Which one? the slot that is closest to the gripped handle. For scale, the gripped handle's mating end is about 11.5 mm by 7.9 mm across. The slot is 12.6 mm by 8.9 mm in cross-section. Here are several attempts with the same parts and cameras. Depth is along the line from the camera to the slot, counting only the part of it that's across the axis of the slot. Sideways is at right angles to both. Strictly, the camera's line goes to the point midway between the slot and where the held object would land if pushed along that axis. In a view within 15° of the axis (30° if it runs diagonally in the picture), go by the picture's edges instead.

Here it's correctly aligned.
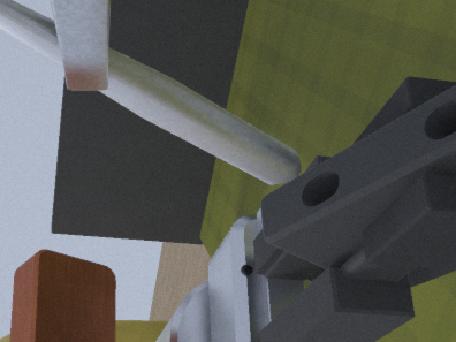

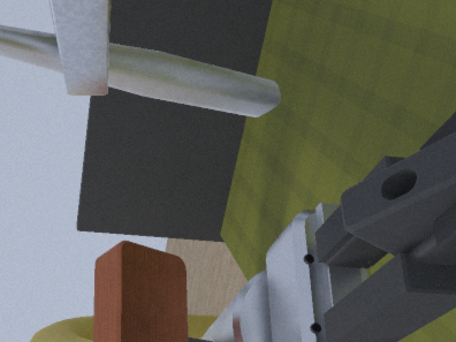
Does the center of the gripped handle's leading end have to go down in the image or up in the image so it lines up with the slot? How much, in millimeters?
0.9 mm down
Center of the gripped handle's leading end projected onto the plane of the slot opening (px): (390, 176)

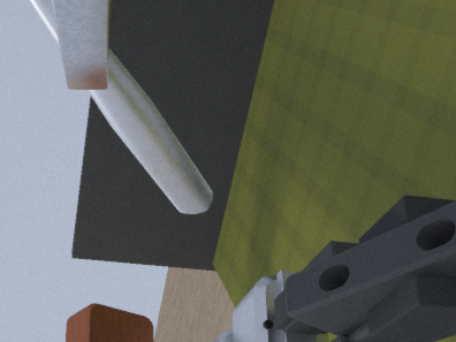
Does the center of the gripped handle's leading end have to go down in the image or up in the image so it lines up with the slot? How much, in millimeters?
1.8 mm down
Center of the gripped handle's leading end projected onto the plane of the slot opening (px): (334, 272)

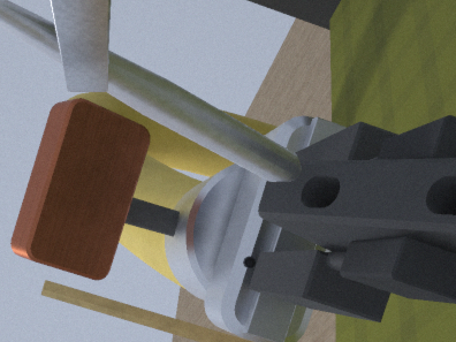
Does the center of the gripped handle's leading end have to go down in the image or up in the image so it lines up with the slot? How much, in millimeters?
0.7 mm down
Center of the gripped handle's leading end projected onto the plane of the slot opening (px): (302, 179)
